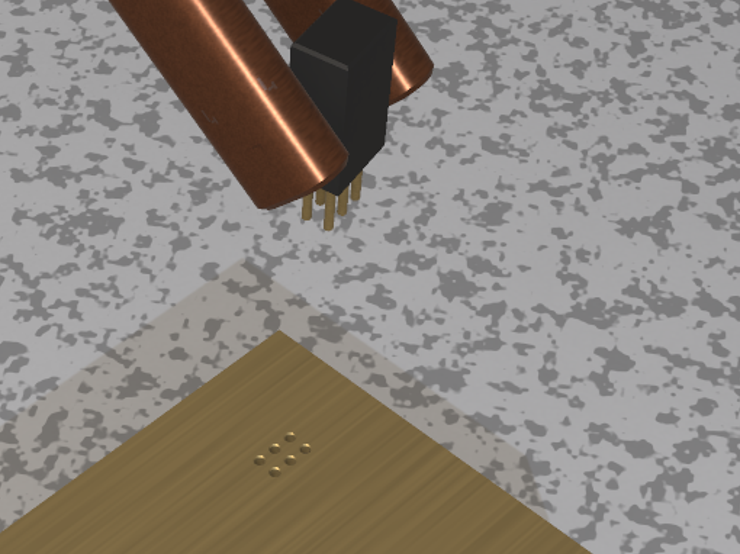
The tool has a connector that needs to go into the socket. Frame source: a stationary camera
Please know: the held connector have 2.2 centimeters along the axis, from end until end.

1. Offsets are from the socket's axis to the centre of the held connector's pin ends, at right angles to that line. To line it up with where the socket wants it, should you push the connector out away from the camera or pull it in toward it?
Push out

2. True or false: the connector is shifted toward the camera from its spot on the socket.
True

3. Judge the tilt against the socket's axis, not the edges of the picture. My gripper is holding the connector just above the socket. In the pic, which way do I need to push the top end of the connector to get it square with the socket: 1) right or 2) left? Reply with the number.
2

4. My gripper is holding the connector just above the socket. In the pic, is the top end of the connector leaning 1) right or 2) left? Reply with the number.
1

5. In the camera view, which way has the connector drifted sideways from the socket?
To the right

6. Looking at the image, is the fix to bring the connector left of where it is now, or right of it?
The fix is to bring it left.

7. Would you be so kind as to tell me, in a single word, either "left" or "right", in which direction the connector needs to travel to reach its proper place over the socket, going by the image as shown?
left

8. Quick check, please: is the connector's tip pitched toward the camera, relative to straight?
No

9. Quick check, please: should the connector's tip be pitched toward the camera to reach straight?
Yes

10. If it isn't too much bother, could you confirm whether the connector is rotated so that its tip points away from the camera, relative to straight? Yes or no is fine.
Yes

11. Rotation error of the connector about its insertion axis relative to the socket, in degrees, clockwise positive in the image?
-12
